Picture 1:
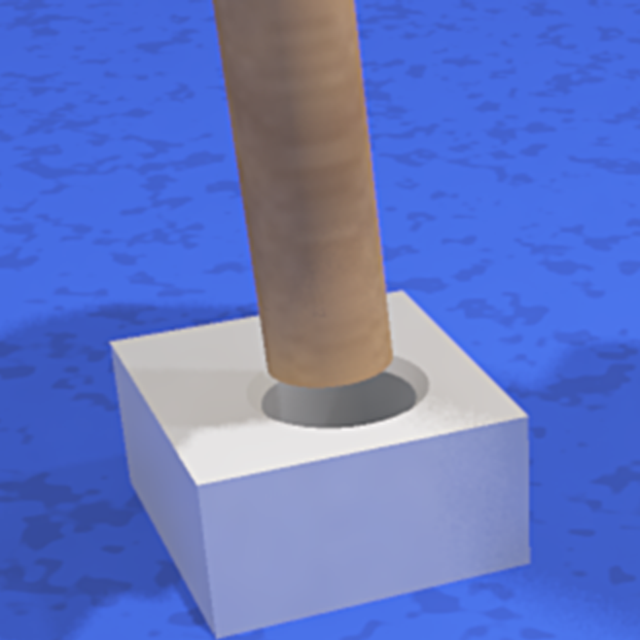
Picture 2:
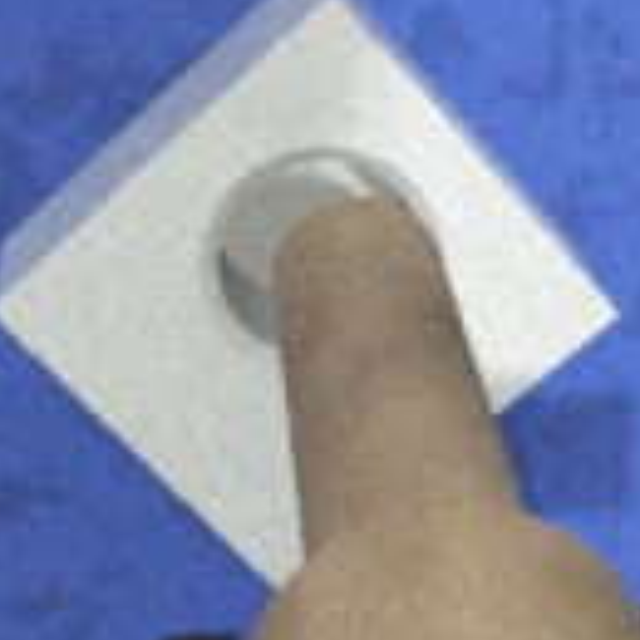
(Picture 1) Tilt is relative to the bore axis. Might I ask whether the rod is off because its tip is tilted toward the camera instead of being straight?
Yes
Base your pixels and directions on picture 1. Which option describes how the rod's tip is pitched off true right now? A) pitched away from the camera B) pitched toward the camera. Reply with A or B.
B
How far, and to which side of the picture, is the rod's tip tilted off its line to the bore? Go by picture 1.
3° to the right
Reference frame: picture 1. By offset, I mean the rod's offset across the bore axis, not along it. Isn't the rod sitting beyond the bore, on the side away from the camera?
No
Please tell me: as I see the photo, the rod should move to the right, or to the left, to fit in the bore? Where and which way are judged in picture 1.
To the right
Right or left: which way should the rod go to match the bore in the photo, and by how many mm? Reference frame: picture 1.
Right, 1 mm
